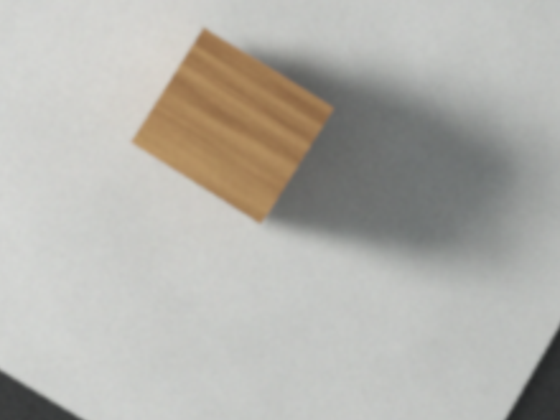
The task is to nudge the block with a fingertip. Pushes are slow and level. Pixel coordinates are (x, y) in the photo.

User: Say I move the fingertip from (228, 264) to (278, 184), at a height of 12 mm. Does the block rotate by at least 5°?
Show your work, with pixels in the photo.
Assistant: In the photo, it goes mostly up.
The center of mass is at (233, 128).
The push's line passes right of the center of mass.
Pushing up, right of the center of mass, turns it counterclockwise.
Answer: Yes.
